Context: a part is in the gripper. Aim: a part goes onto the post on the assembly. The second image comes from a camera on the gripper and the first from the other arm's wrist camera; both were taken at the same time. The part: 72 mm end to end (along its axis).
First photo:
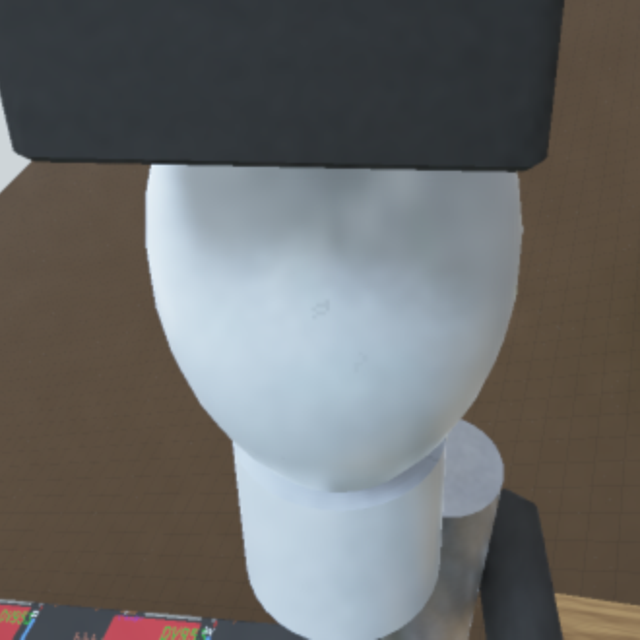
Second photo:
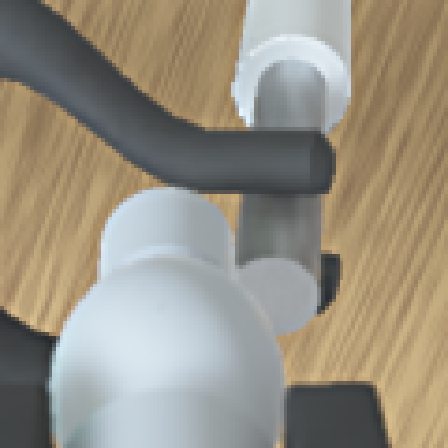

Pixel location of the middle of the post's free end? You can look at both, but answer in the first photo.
(443, 463)

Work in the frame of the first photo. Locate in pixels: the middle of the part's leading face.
(342, 553)

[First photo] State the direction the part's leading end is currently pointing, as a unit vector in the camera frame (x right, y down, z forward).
[0.04, 0.87, 0.48]

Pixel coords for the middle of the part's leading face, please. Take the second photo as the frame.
(167, 247)

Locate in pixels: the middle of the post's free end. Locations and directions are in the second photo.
(273, 297)

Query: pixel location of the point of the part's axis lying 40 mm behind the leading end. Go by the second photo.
(168, 426)

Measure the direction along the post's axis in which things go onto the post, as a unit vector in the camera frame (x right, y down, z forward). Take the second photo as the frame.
[0.12, -0.60, 0.79]

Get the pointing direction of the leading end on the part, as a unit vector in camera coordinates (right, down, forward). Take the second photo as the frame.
[0.01, -0.56, 0.83]

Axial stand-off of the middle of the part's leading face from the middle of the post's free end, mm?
4.5 mm

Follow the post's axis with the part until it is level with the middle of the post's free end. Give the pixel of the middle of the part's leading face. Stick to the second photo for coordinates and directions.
(171, 230)

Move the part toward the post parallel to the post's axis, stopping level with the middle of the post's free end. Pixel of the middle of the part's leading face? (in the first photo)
(341, 580)

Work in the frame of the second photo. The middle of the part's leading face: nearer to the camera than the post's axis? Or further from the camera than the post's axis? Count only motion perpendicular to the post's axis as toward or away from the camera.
nearer

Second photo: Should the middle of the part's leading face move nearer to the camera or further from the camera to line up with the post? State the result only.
further

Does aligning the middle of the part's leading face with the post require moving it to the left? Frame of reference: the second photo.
no

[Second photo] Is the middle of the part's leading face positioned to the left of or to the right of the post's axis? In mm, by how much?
left, 14.5 mm

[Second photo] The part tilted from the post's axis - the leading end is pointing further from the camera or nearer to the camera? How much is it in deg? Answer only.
further, 3.6 deg

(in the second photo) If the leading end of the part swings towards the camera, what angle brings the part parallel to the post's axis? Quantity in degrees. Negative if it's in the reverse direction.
3.6

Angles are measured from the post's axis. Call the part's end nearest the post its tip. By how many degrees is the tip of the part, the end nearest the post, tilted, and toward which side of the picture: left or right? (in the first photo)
3.3° to the right
